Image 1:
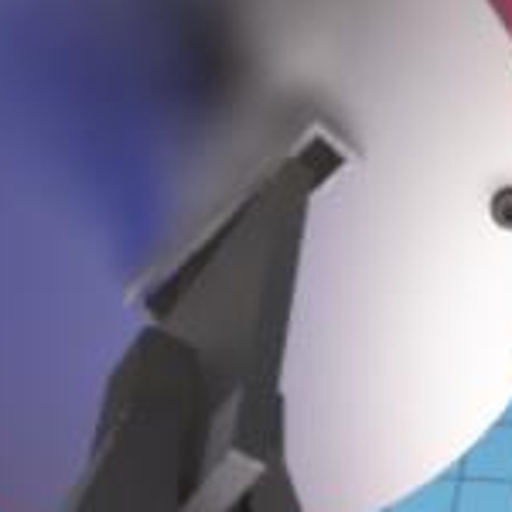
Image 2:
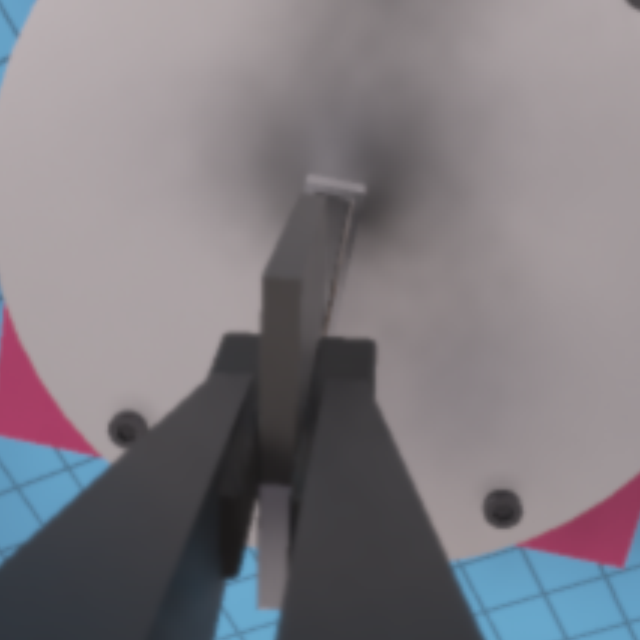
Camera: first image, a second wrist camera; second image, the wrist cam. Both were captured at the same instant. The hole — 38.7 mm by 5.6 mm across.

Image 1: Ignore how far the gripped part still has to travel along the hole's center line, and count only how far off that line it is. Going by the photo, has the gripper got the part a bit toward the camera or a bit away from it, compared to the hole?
A bit away from the camera, 1 mm.
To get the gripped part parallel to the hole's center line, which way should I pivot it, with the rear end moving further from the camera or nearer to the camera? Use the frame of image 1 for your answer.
Nearer
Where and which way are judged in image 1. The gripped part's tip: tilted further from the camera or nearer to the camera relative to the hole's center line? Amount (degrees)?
Nearer, 4 degrees
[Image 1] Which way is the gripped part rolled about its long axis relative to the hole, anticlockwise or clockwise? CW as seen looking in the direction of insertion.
Anticlockwise
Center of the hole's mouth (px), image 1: [240, 238]
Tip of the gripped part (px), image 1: [231, 254]
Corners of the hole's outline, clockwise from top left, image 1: [141, 307], [317, 138], [346, 164], [170, 328]
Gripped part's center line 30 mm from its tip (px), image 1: [197, 392]
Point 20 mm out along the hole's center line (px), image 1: [227, 315]
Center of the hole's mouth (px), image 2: [309, 313]
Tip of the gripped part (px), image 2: [310, 311]
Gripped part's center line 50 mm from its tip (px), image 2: [283, 425]
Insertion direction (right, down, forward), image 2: [0.09, -0.28, 0.95]
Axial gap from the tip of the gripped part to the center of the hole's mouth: 3 mm
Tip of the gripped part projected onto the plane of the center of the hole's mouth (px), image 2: [311, 305]
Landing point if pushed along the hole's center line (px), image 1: [232, 244]
